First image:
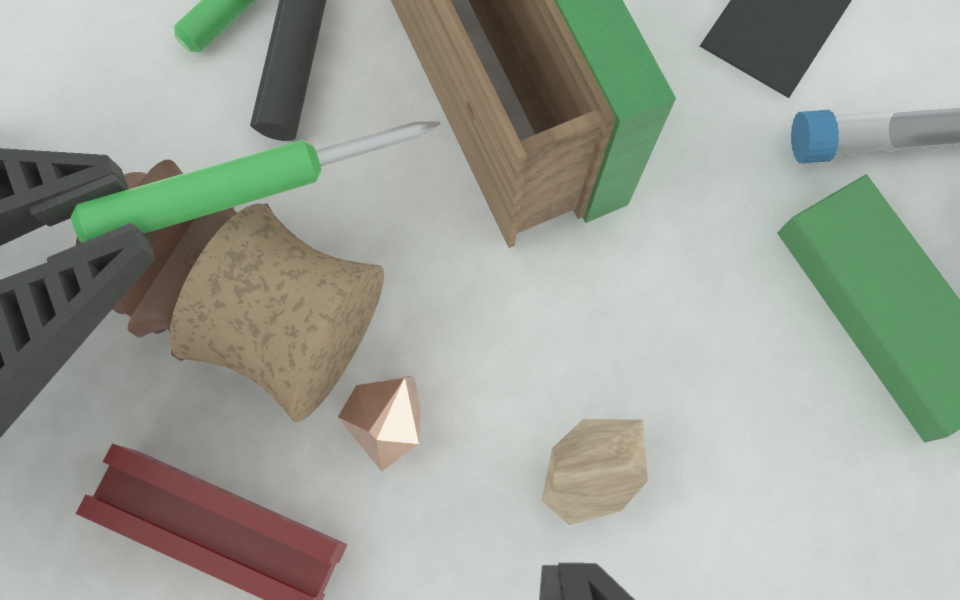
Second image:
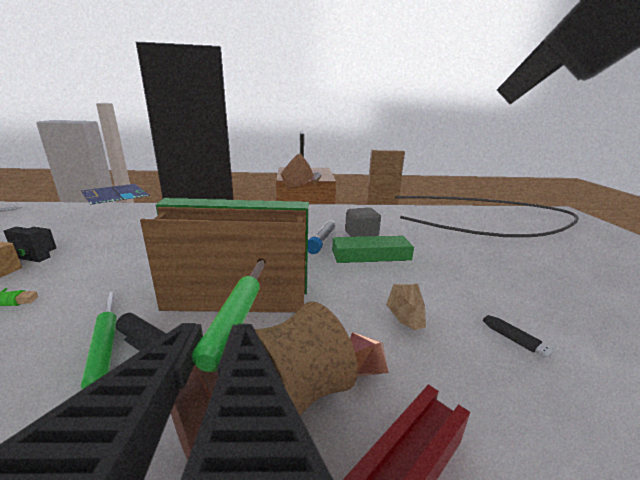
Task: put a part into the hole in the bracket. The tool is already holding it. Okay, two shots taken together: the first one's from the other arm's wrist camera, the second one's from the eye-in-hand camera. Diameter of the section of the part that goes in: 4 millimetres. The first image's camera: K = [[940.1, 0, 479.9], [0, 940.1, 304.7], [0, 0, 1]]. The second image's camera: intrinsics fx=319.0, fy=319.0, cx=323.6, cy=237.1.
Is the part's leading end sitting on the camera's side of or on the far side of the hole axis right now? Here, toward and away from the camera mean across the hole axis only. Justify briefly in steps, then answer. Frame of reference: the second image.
The second image: tip at (263, 260), hole at (261, 262)
The first image: tip at (440, 122), hole at (470, 111)
Let g be the gap along the axis, d the offset away from the second image's camera, and s the offset to the right in the second image
s ≈ 0.7 mm
In the second image it looks -1.2 mm out along the axis: 0.49 g + 0.87 d = -1.2
In the first image it looks 7.8 mm out along the axis: 0.98 g + 0.18 d - 0.02 s = 7.8
Solving: g = 9.2 mm, d = -6.5 mm
=> Camera's side
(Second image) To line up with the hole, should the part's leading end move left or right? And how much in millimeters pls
Left, 0.7 mm
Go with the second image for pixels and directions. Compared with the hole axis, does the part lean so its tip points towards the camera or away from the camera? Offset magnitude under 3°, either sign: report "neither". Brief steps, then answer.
If it were straight, the part would be seen about 29° from end-on
It's seen about 25° from end-on
Its tail end leans 29 - 25 = 4° towards the camera, so its tip points away from the camera
=> Away
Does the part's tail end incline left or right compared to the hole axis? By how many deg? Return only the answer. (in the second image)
Left, 5°
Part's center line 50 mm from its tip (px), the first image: (235, 182)
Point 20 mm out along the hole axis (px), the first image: (396, 141)
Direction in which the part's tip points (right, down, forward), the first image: [0.93, -0.31, 0.19]
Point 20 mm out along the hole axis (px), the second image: (255, 279)
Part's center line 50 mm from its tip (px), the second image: (238, 304)
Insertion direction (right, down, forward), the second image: [-0.03, -0.40, 0.91]
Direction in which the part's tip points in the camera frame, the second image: [0.03, -0.30, 0.95]
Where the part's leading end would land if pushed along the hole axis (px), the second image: (265, 253)
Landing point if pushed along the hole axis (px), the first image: (474, 108)
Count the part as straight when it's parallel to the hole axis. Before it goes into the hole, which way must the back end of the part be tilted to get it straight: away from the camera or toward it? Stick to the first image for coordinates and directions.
The back end must be tilted 4° away from the camera.
